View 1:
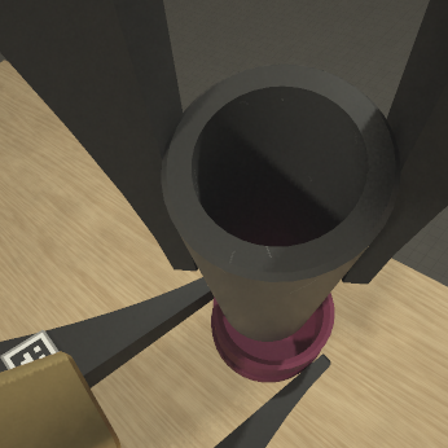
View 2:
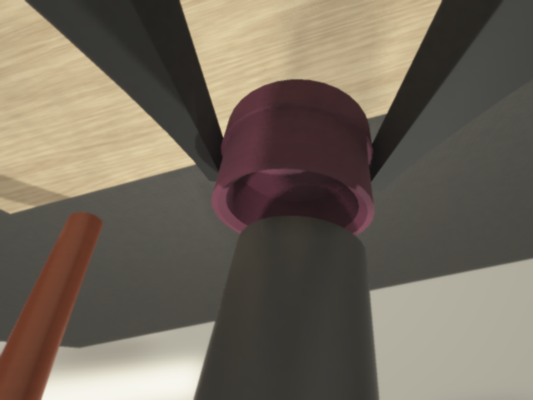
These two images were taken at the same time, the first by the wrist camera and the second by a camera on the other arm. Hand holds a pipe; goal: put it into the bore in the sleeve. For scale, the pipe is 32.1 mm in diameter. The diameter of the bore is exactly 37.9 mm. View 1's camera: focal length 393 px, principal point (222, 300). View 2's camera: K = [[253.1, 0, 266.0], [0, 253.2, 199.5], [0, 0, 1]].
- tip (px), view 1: (266, 295)
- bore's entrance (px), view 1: (273, 308)
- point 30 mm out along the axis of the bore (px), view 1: (283, 280)
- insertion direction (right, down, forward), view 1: [0.02, 0.30, 0.95]
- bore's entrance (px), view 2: (289, 215)
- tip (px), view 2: (299, 253)
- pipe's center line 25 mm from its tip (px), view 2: (287, 368)
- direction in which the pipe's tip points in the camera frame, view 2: [0.17, -0.76, 0.63]
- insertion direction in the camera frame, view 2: [0.12, -0.84, 0.53]
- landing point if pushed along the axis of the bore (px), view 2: (301, 213)
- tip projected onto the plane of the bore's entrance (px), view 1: (264, 305)
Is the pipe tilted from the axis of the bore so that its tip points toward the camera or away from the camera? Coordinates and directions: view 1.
away
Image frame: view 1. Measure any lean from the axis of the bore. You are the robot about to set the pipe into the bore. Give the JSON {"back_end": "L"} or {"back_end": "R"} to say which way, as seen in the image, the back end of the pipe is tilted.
{"back_end": "L"}
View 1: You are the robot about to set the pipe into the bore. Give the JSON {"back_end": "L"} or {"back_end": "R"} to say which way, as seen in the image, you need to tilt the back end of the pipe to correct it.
{"back_end": "R"}
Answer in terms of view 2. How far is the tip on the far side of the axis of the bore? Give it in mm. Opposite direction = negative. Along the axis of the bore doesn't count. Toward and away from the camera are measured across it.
-1.7
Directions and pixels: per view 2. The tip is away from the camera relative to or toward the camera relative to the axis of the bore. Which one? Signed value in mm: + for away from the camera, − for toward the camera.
-1.7
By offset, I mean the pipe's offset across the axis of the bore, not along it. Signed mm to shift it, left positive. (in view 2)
3.3 mm
